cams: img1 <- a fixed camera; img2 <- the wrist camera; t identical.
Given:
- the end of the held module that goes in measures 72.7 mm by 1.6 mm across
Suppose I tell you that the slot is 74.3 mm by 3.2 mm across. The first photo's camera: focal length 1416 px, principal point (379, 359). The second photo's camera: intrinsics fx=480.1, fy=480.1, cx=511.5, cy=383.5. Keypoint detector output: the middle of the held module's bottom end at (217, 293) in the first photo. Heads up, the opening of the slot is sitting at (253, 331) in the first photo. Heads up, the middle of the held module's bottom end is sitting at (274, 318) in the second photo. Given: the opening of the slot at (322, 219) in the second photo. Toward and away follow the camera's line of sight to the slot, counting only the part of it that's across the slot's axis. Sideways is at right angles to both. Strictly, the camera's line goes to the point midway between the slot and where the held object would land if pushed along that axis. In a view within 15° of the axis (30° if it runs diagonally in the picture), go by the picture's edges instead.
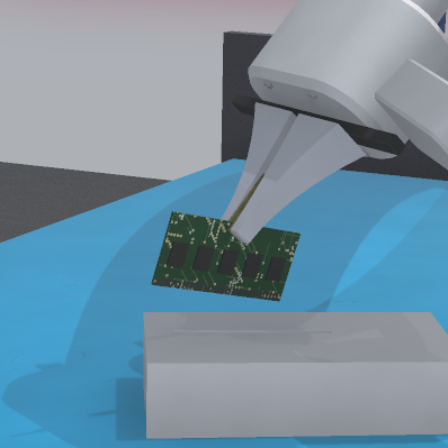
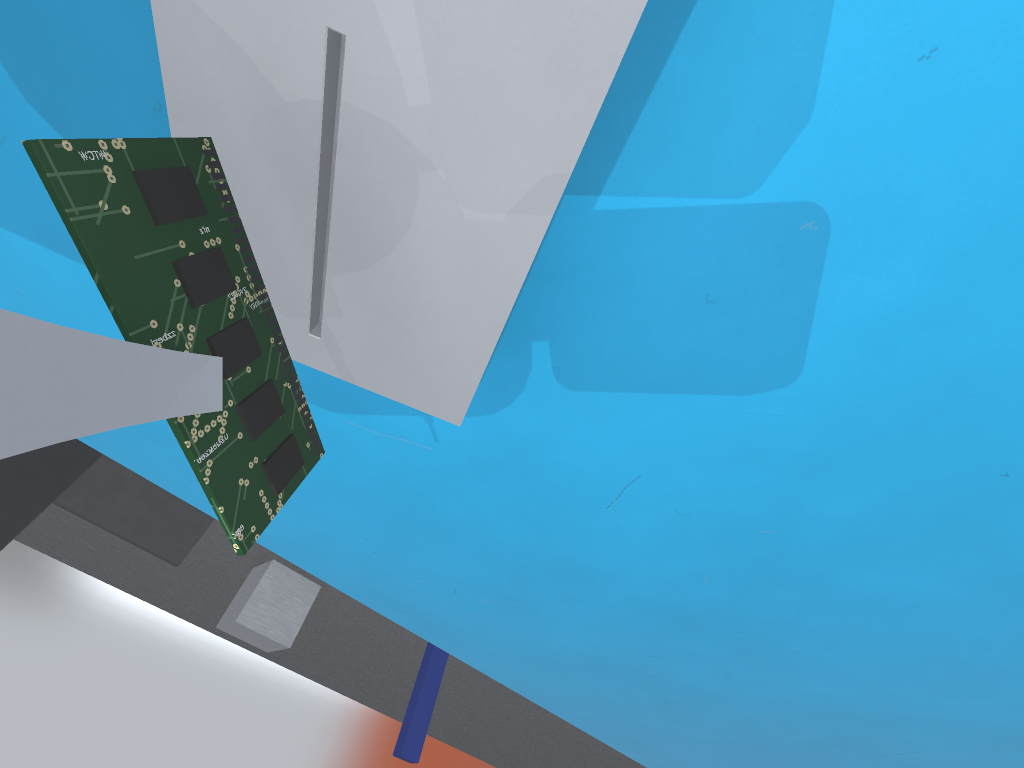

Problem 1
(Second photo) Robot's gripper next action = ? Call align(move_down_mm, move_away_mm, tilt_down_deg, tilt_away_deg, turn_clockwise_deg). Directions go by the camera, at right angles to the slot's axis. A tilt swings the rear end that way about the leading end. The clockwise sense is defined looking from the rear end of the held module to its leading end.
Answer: align(-8.1, -14.8, 8, 13, 29)
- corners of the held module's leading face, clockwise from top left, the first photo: (153, 284), (275, 300), (277, 301), (155, 285)
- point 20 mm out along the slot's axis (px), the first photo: (254, 290)
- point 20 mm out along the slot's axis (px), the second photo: (273, 261)
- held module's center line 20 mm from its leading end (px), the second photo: (215, 355)
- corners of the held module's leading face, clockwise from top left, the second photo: (207, 146), (215, 145), (323, 447), (318, 447)
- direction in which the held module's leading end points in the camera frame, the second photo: [0.12, -0.46, 0.88]
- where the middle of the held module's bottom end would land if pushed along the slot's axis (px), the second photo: (315, 277)
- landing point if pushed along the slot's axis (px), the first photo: (217, 331)
